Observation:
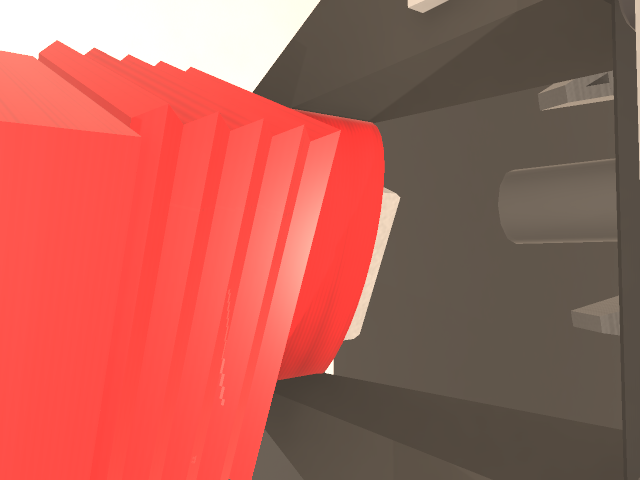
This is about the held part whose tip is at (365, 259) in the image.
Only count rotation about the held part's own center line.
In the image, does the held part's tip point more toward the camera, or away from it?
away
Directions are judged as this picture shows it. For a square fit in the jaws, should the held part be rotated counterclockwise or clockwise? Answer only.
counterclockwise
